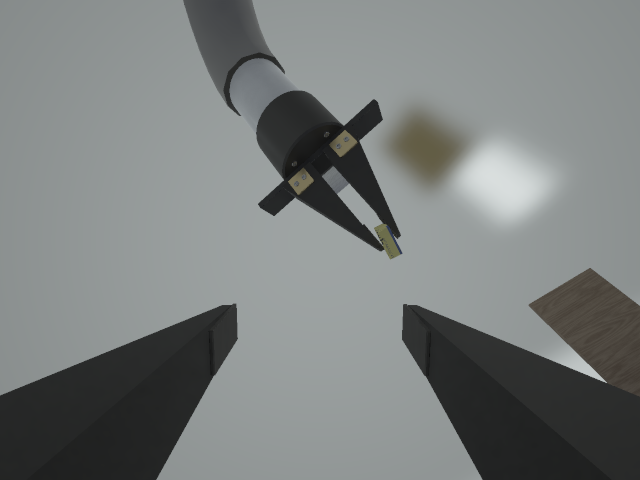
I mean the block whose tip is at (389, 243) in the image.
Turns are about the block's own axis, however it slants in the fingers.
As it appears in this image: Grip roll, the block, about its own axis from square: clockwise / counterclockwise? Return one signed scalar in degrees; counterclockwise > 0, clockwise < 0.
-13
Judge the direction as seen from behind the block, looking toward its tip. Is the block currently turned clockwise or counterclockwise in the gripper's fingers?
Counterclockwise
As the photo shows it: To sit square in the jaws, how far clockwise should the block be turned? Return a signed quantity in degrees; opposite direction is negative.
-13
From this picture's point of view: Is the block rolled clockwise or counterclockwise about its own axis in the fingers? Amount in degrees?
Clockwise, 13 degrees
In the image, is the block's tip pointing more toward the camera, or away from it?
Toward
